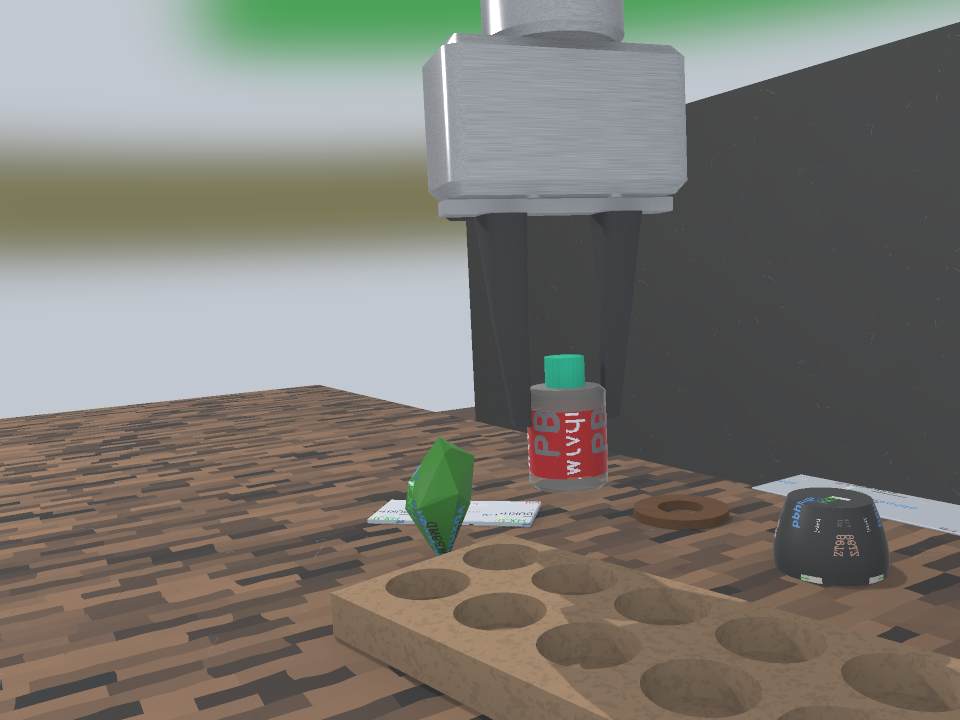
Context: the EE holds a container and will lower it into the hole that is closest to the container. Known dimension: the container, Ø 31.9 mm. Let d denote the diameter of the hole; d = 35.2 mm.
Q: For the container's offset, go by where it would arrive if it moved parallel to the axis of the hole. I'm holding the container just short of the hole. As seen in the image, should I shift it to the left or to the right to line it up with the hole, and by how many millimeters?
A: To the right, 0.7 mm
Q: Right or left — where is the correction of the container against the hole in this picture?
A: Right
